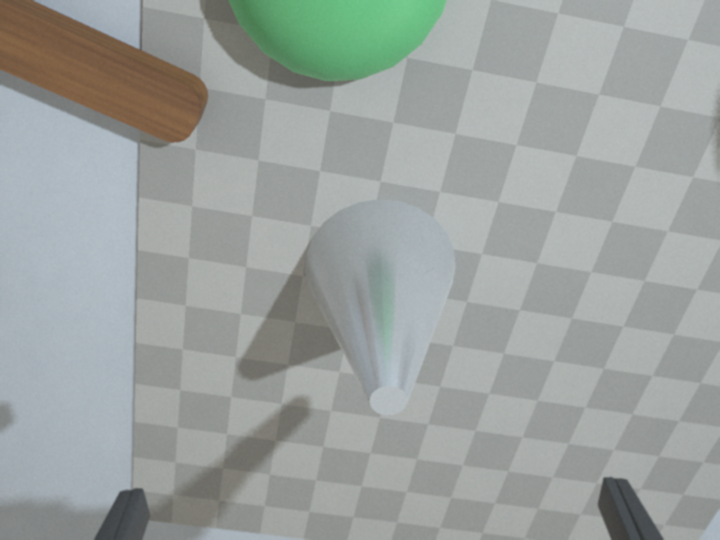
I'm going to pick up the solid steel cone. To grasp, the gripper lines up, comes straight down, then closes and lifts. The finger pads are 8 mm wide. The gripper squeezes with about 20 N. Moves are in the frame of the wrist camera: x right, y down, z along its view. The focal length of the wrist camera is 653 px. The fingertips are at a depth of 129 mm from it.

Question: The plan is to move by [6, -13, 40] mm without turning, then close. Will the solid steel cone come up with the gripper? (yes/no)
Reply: yes
